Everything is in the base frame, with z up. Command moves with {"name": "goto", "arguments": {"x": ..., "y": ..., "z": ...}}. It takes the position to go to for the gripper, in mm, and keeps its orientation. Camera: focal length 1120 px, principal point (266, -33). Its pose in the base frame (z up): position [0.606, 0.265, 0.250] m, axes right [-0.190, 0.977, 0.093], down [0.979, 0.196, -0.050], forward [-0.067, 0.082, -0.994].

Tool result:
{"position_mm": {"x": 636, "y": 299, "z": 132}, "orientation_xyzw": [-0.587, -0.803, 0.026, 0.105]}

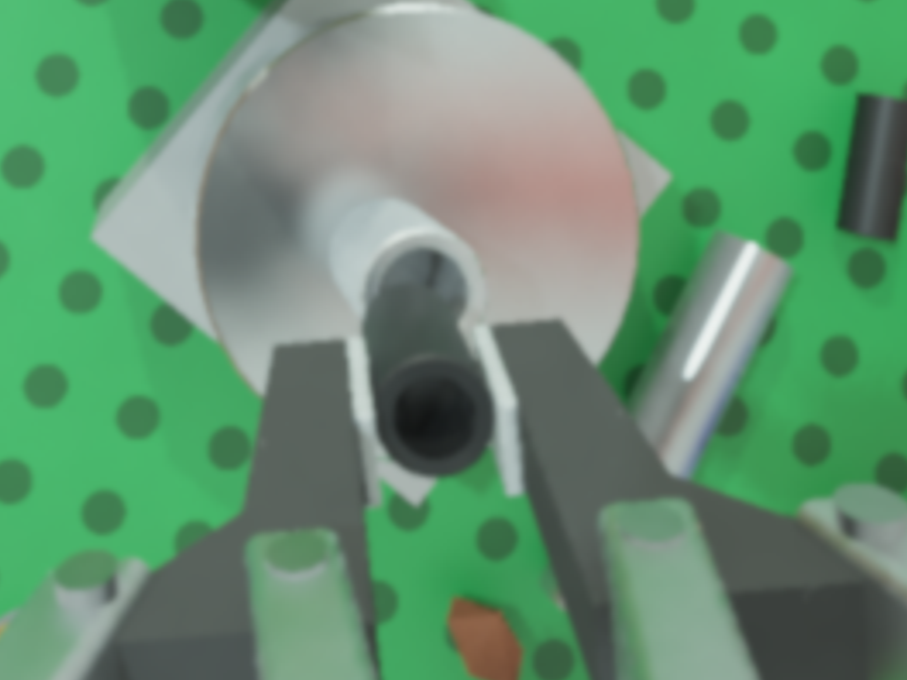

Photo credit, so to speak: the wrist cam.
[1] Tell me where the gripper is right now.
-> {"x": 636, "y": 299, "z": 132}

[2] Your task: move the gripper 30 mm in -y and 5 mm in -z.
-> {"name": "goto", "arguments": {"x": 636, "y": 269, "z": 127}}
